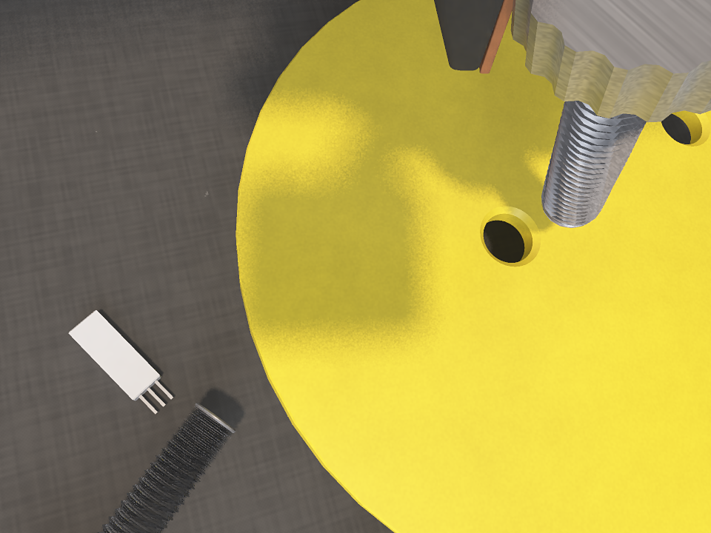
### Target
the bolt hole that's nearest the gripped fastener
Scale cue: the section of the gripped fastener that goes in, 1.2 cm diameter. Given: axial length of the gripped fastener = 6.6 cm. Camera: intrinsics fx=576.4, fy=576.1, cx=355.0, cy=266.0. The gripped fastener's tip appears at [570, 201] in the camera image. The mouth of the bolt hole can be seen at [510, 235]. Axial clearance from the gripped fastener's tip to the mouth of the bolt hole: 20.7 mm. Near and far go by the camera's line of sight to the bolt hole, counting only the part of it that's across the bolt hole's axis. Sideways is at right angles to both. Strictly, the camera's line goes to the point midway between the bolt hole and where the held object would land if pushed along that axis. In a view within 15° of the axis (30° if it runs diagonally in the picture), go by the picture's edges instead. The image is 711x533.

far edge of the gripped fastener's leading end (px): [591, 182]
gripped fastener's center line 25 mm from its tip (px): [592, 143]
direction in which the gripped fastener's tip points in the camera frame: [0.21, 0.27, 0.94]
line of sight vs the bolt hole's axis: 33°
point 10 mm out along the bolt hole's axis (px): [530, 220]
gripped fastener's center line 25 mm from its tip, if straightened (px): [652, 139]
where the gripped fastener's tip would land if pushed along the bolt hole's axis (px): [524, 236]
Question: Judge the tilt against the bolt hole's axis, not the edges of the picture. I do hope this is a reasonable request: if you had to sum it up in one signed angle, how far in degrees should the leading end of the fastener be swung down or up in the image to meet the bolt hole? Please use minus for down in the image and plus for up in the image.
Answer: +13°
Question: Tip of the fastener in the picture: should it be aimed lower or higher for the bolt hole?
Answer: higher
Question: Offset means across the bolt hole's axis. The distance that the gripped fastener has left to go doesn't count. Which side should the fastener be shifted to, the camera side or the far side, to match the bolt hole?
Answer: The camera side, 2.8 mm.
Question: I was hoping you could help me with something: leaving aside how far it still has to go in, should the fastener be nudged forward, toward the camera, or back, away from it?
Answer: forward
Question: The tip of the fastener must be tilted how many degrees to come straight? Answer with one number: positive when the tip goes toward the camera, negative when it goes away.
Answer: +19°
